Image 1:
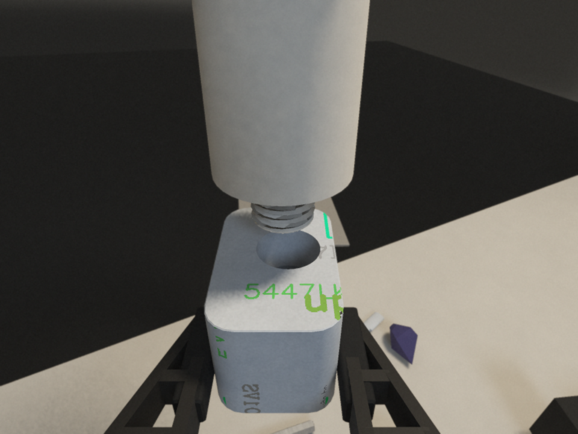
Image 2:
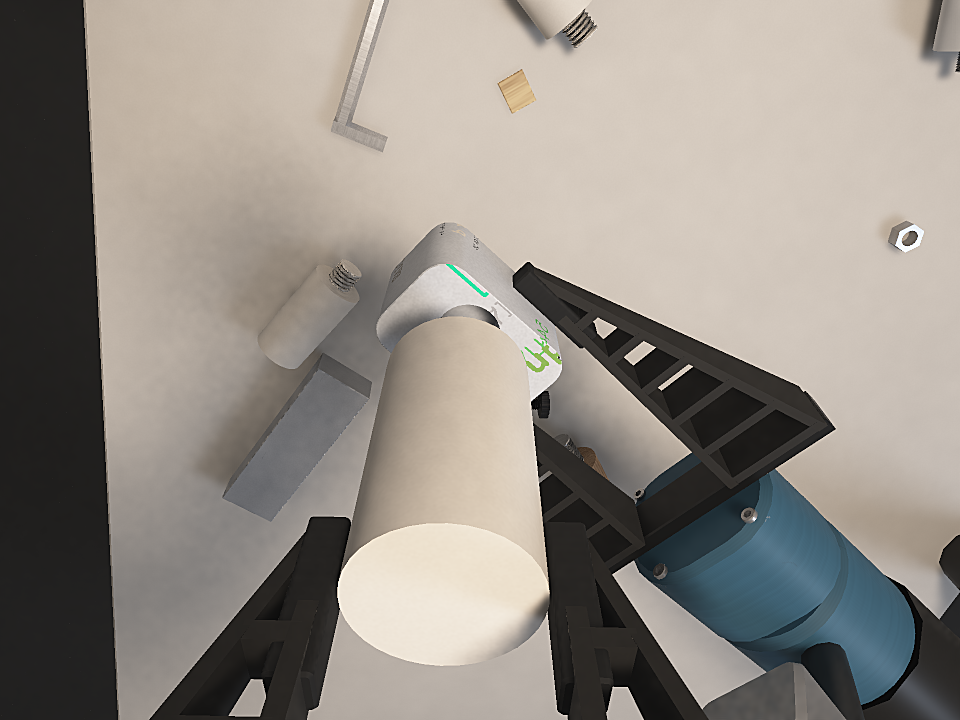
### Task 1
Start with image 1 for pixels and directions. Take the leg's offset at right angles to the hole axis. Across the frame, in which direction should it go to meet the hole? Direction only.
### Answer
right
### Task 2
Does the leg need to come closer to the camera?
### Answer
Yes.
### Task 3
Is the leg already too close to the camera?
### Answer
No
